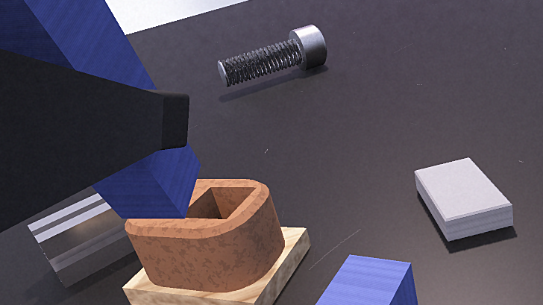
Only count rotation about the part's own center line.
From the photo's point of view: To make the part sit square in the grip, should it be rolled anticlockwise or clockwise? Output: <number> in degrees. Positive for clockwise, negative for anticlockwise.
13
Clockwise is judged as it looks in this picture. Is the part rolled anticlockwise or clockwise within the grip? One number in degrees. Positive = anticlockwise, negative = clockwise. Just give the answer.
13
